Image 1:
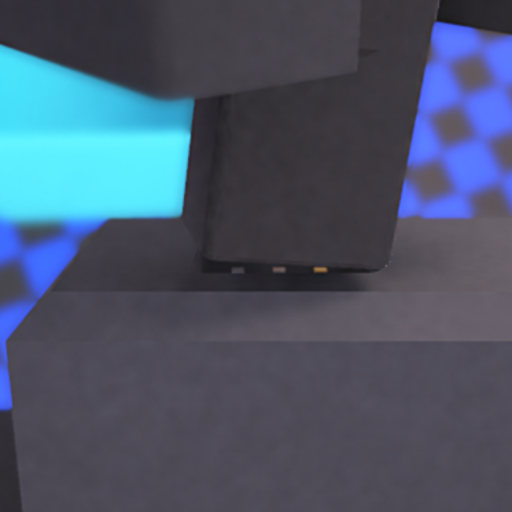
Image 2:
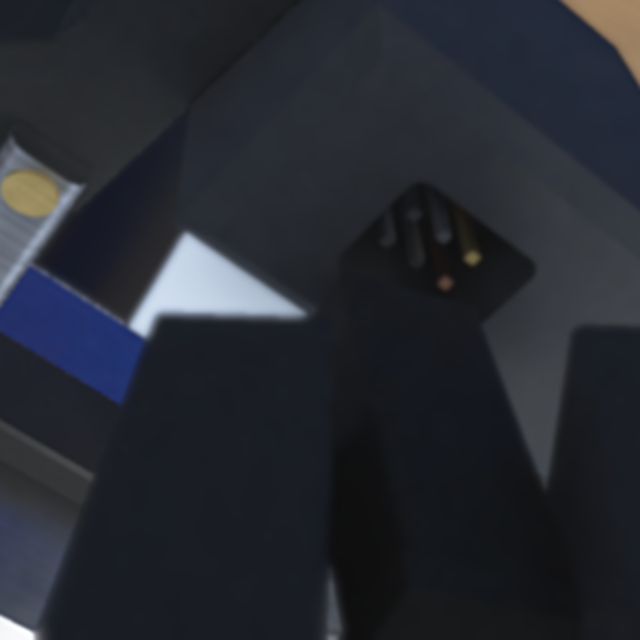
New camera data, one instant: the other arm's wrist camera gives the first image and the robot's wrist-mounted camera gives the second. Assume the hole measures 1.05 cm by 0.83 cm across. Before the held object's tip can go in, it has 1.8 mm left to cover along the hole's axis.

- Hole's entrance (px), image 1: (285, 251)
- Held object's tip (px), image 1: (280, 244)
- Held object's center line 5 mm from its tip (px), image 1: (294, 150)
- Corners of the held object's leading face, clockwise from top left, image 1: (177, 218), (343, 230), (393, 272), (202, 261)
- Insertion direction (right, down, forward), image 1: [0.00, 0.95, 0.31]
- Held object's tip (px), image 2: (383, 331)
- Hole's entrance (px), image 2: (437, 266)
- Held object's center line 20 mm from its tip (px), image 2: (462, 613)
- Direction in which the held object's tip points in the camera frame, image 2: [-0.13, -0.52, 0.85]
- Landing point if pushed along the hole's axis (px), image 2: (381, 313)
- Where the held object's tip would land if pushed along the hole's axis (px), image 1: (280, 277)
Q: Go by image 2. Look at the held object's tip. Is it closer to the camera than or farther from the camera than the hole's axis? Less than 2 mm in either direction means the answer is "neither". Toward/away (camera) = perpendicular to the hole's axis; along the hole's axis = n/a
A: Farther
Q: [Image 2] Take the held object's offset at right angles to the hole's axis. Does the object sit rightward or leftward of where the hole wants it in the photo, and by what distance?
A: Leftward, 3.9 mm
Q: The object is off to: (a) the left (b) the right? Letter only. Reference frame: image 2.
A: a
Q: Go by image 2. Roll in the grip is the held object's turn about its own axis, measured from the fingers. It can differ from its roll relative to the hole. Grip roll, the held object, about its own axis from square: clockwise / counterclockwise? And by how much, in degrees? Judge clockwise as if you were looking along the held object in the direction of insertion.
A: Clockwise, 25°
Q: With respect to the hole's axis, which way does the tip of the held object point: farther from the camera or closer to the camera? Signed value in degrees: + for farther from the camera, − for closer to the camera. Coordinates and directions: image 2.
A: -6
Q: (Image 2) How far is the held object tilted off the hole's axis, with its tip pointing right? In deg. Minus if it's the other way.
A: -6
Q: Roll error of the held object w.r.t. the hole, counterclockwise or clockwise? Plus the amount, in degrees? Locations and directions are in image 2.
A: Counterclockwise, 15°
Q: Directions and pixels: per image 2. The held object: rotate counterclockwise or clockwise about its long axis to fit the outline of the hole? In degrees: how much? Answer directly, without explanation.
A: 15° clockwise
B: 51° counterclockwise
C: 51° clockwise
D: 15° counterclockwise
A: A
